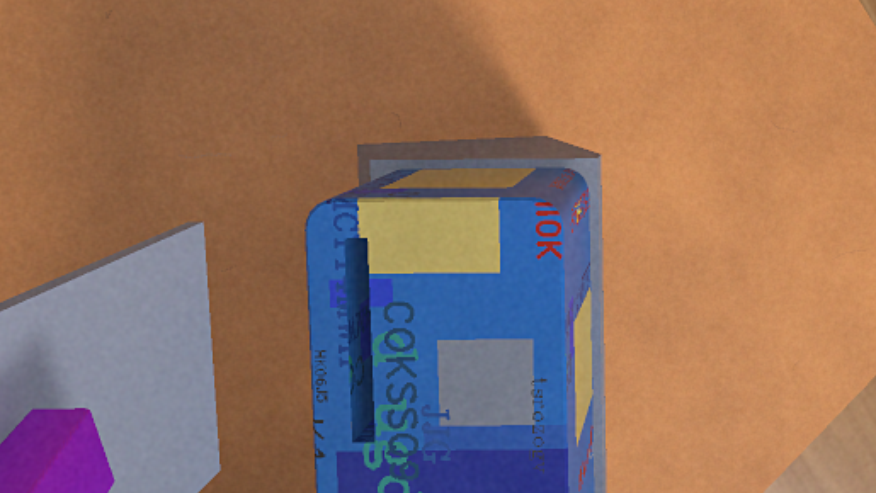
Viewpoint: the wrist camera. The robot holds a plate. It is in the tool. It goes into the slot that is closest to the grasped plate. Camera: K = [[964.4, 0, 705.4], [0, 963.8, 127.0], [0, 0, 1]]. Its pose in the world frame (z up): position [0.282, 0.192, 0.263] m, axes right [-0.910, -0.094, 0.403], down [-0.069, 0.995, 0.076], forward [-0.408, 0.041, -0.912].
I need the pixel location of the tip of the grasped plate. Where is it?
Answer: (205, 347)

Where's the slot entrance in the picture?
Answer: (359, 341)

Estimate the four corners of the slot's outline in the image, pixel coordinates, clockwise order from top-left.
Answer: (344, 238), (367, 238), (375, 442), (352, 442)

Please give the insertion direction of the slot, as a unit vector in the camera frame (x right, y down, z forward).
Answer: [-0.01, -0.09, 1.00]

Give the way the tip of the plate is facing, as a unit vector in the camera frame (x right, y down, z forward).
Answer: [-0.04, -0.12, 0.99]

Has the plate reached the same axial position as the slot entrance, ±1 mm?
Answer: No

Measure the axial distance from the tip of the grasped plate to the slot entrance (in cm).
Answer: 3.9 cm

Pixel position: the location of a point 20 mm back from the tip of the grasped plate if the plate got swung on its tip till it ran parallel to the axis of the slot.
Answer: (119, 400)

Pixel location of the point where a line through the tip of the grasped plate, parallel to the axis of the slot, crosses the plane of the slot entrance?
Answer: (316, 278)

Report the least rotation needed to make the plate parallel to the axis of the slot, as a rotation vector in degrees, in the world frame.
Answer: [1, 2, -1]

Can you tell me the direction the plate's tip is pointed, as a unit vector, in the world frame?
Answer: [-0.36, -0.07, -0.93]

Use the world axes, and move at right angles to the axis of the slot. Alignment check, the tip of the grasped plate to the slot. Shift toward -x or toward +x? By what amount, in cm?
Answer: -x, 0.8 cm

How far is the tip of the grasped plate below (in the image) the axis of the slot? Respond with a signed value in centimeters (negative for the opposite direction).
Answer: -1.2

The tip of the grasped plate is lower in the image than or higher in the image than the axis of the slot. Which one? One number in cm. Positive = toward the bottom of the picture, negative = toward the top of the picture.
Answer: -1.2

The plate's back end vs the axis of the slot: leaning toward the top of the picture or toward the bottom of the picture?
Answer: Down

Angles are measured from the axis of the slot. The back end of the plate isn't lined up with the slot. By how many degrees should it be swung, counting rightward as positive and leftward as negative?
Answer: -2°
